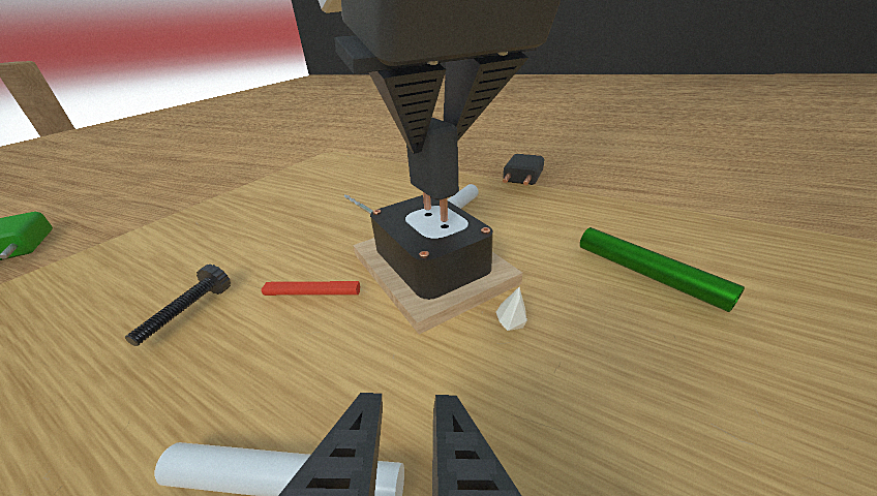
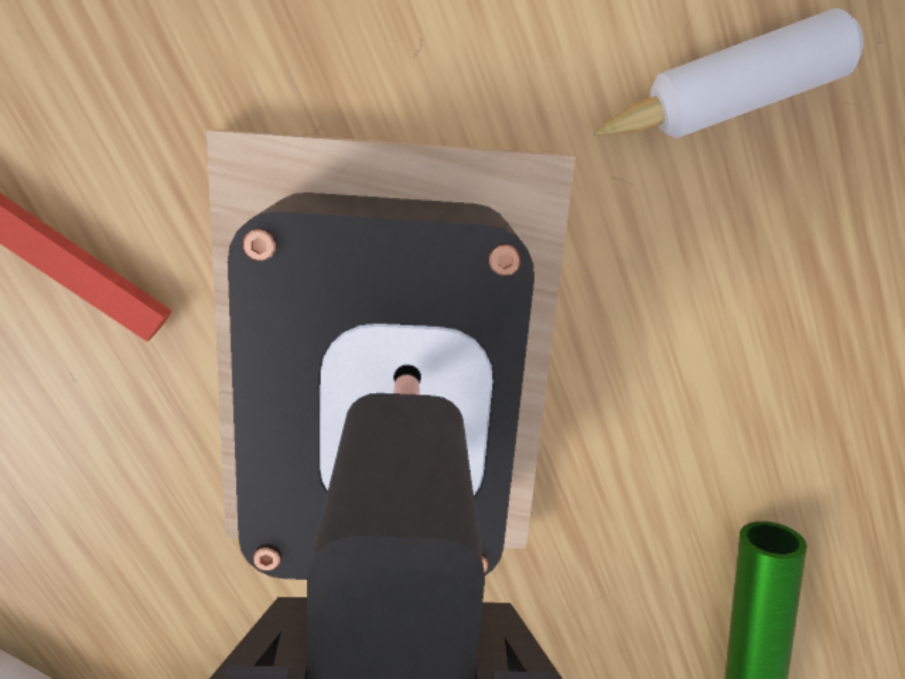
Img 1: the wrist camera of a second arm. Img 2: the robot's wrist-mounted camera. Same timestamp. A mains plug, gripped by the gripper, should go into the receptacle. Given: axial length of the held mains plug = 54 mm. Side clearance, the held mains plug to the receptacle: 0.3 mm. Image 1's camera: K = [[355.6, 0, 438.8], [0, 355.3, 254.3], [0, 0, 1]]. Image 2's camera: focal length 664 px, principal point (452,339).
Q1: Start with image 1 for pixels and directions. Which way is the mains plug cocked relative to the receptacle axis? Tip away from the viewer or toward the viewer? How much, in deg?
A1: 0.0°
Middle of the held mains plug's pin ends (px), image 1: (435,214)
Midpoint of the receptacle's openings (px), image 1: (436,220)
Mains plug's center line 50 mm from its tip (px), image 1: (430,129)
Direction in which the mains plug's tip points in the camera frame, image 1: [0.06, 0.83, 0.56]
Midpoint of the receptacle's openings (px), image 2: (404,426)
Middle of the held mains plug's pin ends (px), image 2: (404,435)
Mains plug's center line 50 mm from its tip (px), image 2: (392,658)
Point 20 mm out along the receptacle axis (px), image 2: (401,485)
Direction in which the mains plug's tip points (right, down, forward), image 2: [-0.04, -0.33, 0.94]
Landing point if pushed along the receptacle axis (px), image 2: (404,425)
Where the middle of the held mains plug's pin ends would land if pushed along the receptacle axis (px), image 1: (436,220)
